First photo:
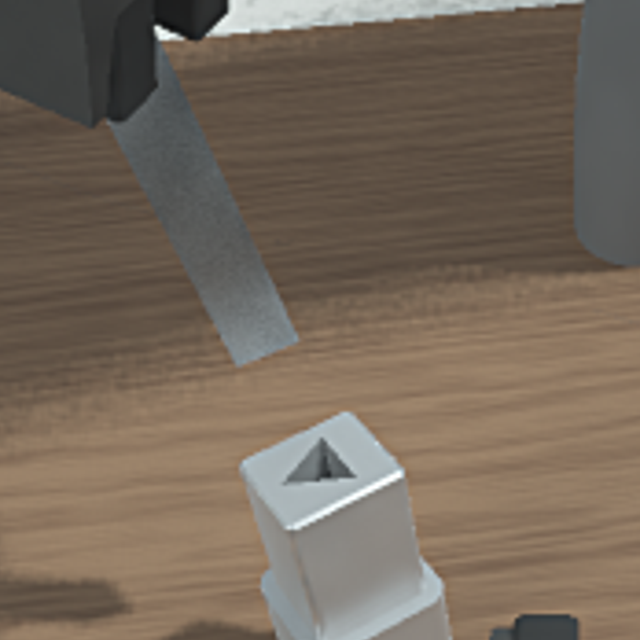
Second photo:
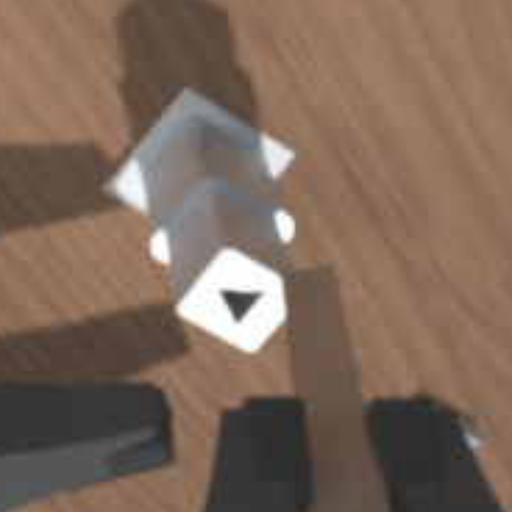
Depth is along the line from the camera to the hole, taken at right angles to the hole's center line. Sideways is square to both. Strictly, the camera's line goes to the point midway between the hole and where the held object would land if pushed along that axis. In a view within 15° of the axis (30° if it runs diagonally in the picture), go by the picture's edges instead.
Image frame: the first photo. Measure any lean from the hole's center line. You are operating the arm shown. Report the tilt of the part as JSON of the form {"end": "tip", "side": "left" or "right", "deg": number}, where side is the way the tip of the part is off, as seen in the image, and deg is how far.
{"end": "tip", "side": "right", "deg": 9}
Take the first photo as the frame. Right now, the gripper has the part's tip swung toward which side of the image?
Right
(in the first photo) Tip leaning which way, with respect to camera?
Away from the camera.
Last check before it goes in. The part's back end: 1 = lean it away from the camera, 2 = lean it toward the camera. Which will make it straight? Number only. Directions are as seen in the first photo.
1
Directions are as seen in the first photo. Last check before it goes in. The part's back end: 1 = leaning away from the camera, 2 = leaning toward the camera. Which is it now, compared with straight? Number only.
2
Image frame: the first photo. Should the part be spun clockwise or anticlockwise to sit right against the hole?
clockwise
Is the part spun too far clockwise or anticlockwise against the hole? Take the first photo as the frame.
anticlockwise
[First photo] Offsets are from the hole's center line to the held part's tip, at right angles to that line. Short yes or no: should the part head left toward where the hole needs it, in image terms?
No
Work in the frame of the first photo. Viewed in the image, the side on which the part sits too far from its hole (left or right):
Left
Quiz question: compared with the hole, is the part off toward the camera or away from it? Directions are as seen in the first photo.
Away from it
